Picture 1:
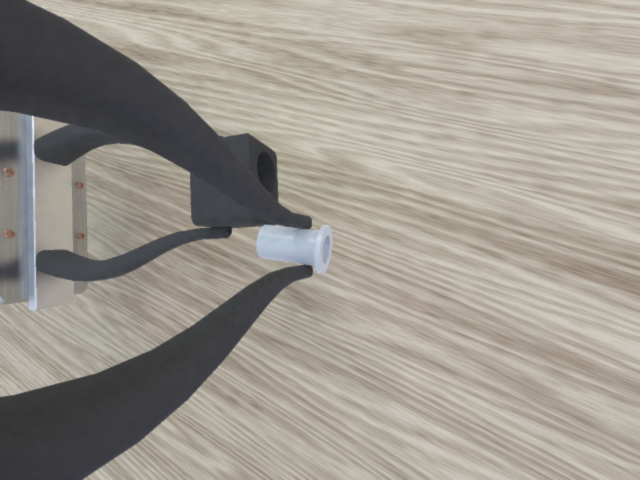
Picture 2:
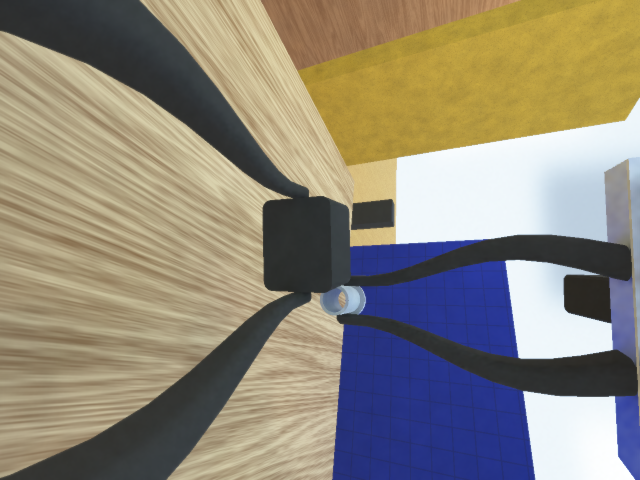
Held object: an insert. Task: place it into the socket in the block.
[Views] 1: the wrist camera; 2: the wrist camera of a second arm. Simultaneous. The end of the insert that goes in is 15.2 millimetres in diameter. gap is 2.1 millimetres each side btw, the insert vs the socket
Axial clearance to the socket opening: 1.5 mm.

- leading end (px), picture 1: (264, 241)
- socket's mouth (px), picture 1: (266, 172)
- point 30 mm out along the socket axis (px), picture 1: (327, 164)
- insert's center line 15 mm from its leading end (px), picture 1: (295, 245)
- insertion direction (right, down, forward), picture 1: [-0.96, 0.05, 0.29]
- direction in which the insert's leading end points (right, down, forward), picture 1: [-0.96, -0.12, 0.27]
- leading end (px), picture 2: (334, 299)
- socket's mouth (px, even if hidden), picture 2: (316, 233)
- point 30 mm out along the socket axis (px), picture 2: (335, 235)
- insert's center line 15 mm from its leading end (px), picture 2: (342, 299)
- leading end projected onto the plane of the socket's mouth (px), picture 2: (333, 300)
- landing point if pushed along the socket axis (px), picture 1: (261, 241)
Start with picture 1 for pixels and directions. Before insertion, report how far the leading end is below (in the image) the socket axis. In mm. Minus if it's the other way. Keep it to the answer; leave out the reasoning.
31.6
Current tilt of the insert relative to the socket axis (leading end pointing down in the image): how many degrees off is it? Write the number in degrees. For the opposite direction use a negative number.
-9
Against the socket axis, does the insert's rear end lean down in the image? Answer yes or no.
yes
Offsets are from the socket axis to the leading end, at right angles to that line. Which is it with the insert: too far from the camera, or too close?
Too close to the camera, 13.3 mm.
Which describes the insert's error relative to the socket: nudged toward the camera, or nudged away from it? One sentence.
It's nudged toward the camera.
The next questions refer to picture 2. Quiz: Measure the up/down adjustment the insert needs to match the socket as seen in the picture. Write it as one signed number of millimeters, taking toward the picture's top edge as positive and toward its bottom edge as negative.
+34.3 mm
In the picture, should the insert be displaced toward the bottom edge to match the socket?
No
